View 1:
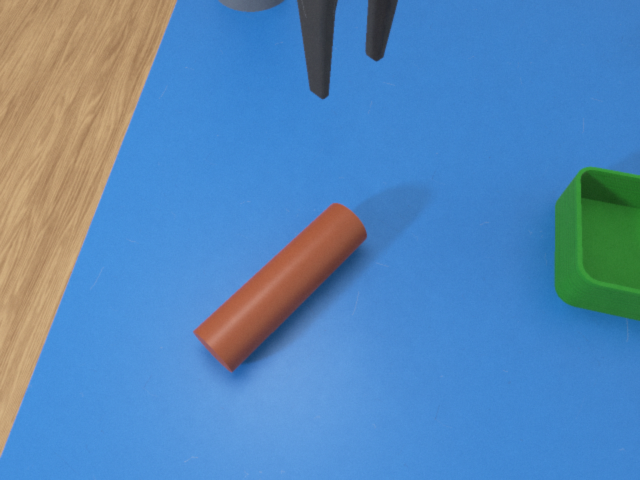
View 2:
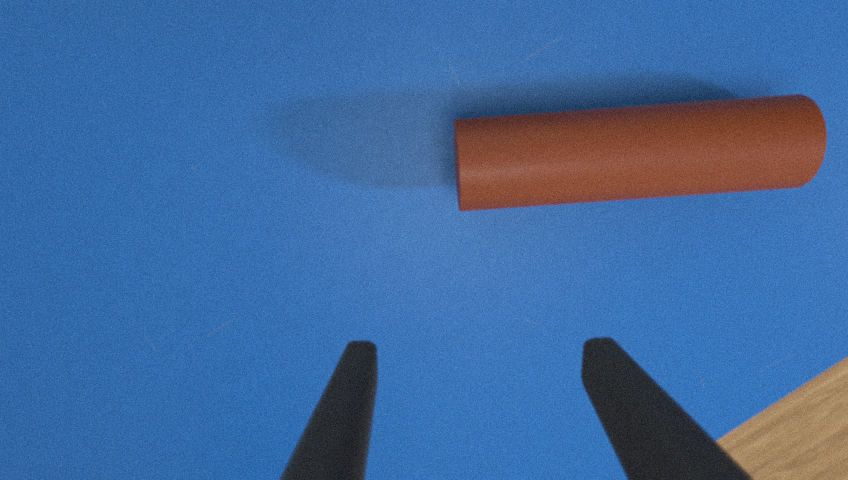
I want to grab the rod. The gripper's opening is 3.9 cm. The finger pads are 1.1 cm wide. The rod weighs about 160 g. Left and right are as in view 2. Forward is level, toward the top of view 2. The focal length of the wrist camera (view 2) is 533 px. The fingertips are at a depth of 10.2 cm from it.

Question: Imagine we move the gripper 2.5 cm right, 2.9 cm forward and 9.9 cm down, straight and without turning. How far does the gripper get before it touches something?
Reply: All the way

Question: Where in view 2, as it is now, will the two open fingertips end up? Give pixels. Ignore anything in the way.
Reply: (468, 146) and (579, 144)
